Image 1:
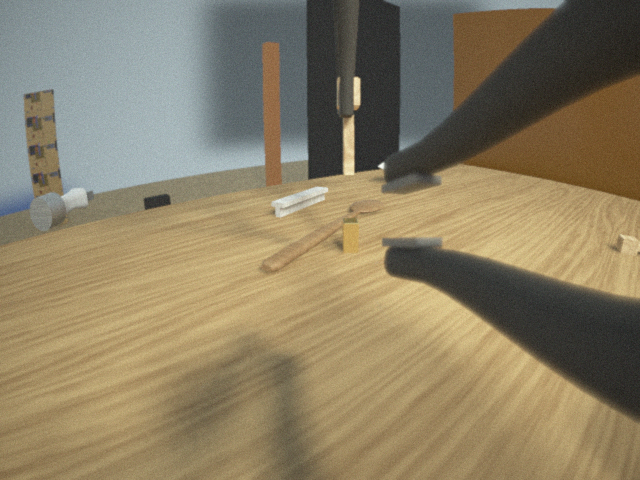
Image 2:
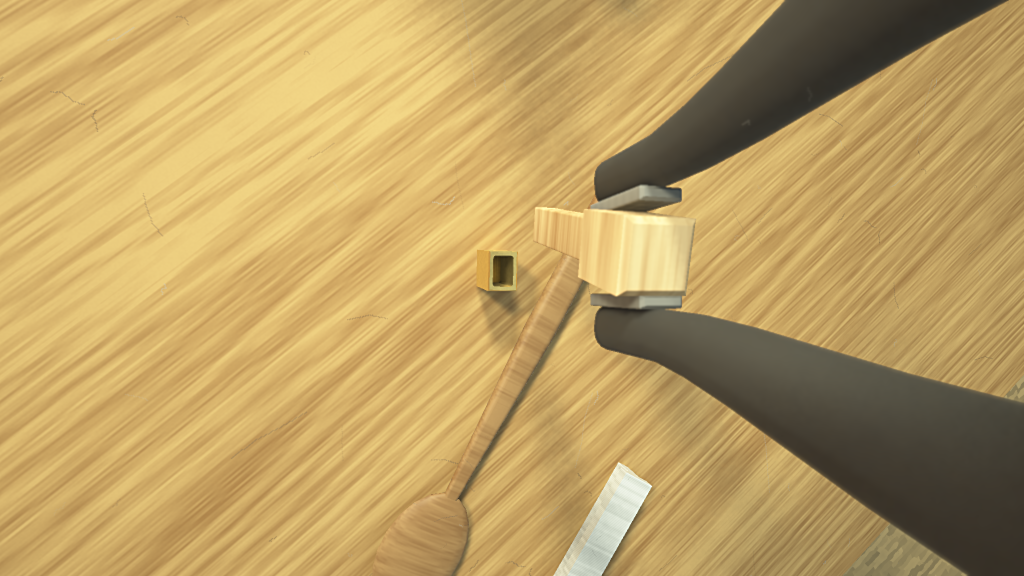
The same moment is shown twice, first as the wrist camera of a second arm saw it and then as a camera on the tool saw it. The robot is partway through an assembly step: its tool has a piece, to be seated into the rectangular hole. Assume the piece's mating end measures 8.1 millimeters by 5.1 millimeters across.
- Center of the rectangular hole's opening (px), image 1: [350, 220]
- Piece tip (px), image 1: [348, 174]
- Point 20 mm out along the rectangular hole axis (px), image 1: [351, 187]
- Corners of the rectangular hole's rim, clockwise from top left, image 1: [344, 218], [355, 218], [356, 222], [345, 222]
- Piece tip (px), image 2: [544, 224]
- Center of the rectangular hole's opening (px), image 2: [503, 271]
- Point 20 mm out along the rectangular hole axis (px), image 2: [522, 275]
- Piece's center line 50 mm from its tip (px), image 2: [653, 256]
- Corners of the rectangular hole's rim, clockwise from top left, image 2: [493, 255], [513, 255], [512, 286], [492, 286]
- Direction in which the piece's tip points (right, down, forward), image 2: [-0.26, -0.21, 0.94]
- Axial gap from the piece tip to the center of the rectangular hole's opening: 29 mm
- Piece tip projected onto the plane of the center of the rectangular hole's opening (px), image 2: [512, 228]
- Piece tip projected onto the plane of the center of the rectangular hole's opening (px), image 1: [347, 227]

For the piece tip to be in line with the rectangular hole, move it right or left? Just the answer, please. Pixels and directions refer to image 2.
Left

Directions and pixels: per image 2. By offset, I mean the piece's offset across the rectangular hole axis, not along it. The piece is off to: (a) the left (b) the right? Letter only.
b

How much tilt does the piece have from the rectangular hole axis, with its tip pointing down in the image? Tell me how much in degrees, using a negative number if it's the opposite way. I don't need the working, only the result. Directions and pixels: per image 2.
-7

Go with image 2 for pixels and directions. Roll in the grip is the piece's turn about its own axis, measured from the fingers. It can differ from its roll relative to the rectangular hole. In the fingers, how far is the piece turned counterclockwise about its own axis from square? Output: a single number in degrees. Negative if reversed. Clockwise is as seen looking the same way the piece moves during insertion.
0

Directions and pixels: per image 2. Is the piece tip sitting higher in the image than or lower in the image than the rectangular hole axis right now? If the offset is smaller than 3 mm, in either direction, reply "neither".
Higher

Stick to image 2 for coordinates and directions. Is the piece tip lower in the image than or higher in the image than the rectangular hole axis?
Higher

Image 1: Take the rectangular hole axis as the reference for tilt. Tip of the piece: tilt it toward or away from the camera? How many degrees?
Away, 7°
